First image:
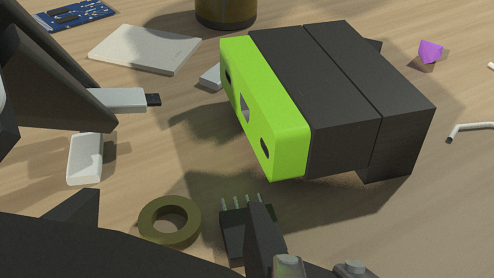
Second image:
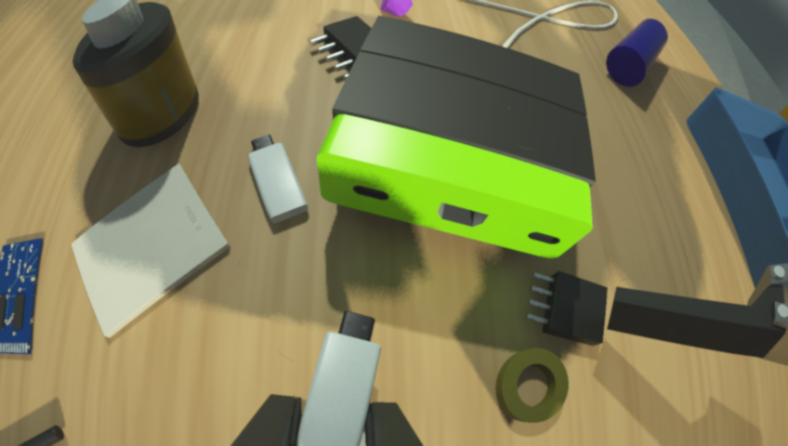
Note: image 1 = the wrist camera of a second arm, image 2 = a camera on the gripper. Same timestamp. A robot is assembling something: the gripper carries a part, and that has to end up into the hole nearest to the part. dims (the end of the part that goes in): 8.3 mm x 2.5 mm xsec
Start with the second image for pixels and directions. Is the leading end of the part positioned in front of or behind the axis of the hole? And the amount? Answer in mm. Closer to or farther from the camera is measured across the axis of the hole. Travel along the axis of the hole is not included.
2.7 mm behind
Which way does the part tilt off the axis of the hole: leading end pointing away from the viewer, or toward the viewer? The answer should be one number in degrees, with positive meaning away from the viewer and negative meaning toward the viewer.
9.1
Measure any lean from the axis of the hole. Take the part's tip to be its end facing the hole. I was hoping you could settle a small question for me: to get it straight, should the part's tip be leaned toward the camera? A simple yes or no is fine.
Yes
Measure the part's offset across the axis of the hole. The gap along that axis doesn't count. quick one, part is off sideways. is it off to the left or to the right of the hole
to the right
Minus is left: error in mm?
6.1 mm
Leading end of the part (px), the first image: (160, 99)
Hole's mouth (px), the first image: (228, 77)
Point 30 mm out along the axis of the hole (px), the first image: (166, 85)
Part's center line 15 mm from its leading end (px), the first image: (126, 100)
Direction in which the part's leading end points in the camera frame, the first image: [0.93, -0.06, 0.36]
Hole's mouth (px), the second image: (370, 192)
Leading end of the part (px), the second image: (359, 315)
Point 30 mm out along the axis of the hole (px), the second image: (341, 291)
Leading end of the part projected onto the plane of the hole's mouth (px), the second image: (389, 203)
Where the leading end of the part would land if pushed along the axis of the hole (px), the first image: (231, 89)
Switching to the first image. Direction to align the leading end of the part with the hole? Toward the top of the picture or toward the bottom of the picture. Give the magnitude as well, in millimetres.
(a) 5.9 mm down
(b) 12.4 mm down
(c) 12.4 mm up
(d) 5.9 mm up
d
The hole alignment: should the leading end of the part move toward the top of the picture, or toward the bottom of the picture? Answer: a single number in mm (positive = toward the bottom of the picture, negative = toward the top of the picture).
-5.9
